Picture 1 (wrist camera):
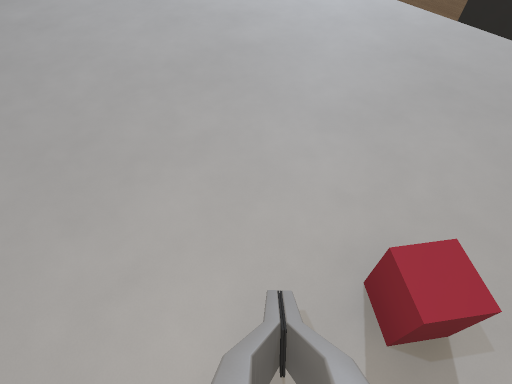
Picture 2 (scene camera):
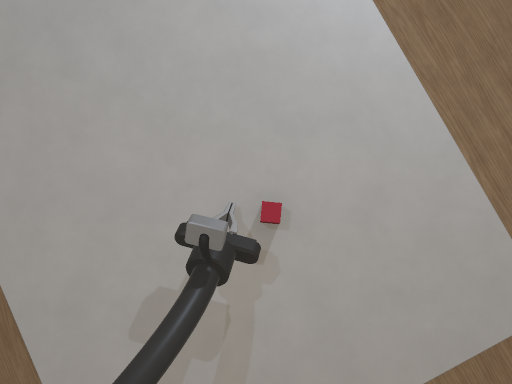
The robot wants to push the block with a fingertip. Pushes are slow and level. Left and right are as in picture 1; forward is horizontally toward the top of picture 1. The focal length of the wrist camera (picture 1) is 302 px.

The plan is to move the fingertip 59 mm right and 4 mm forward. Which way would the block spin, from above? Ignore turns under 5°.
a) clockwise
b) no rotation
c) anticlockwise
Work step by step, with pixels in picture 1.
The push goes from (279, 309) to (391, 301).
In picture 1, it goes mostly right.
The center of mass is at (420, 294). Projected to the push's height, it's at (414, 299).
The push's line passes through the center of mass.
Pushing right, through the center of mass, slides it with almost no turn.
Answer: b
